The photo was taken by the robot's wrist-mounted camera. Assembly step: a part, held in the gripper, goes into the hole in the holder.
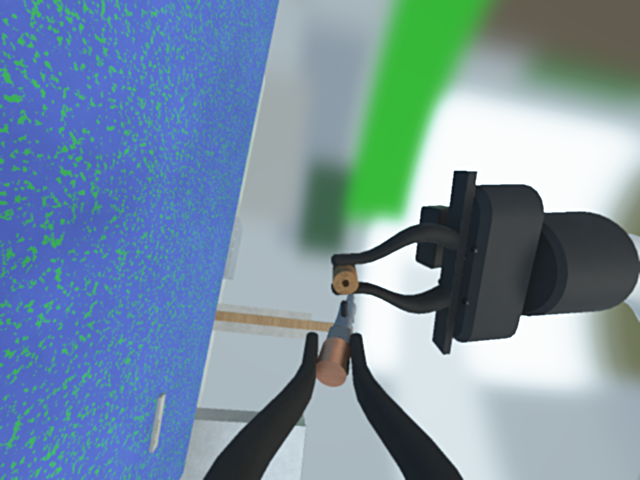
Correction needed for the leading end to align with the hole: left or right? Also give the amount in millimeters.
2.3 mm left
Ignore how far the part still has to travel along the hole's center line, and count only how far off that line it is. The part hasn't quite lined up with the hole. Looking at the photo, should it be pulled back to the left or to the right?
It should be pulled back to the left.
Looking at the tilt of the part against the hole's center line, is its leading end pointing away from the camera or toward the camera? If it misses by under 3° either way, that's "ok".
ok
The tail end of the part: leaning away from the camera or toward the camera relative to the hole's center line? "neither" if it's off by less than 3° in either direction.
neither
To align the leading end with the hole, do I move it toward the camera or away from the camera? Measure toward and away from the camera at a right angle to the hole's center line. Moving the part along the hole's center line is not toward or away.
toward
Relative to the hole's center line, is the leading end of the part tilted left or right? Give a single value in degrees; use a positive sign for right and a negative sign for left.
12
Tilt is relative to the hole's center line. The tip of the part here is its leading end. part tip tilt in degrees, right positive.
12
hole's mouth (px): [345, 283]
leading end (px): [351, 297]
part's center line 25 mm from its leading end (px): [343, 326]
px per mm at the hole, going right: 1.7
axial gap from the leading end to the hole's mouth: 12.8 mm
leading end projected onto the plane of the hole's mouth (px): [349, 286]
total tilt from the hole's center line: 12°
